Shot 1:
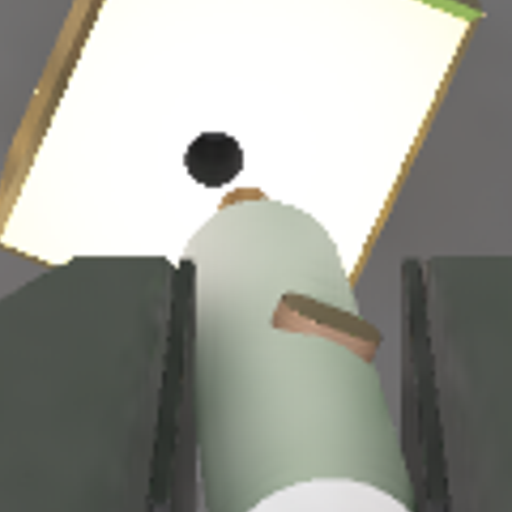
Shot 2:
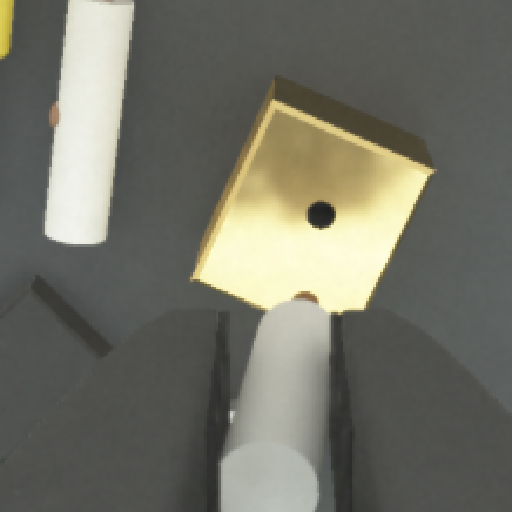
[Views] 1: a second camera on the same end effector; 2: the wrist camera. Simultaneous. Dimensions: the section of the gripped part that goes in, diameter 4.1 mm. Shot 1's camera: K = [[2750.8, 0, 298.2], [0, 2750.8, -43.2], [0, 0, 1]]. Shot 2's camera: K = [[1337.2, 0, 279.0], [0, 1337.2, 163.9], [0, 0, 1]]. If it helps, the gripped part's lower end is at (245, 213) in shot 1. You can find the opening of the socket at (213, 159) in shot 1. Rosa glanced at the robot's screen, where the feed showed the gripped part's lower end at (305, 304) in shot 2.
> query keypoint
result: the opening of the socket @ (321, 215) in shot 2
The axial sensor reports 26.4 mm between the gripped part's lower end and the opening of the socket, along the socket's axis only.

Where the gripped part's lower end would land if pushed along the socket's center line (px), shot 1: (243, 96)

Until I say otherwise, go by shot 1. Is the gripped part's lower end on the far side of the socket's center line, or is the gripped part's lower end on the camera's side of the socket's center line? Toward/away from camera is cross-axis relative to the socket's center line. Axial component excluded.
Camera's side

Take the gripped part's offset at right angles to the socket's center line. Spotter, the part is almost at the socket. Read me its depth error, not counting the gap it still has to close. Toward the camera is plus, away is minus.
+5.0 mm

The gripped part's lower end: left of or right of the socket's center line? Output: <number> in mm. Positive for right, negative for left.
2.3

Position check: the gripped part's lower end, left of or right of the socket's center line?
Right
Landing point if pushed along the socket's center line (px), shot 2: (306, 245)
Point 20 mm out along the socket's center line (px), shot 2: (321, 255)
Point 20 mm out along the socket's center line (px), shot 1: (212, 250)
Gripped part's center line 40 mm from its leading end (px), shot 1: (301, 466)
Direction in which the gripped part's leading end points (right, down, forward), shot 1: [-0.09, -0.24, 0.97]
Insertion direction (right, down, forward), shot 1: [-0.02, -0.25, 0.97]

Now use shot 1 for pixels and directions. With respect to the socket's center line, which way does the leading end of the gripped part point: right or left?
Left

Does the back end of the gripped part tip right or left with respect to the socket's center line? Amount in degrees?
Right, 4°

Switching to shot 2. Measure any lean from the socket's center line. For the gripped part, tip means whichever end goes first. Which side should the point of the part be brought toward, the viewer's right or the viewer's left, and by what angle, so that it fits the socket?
The viewer's left, 4°
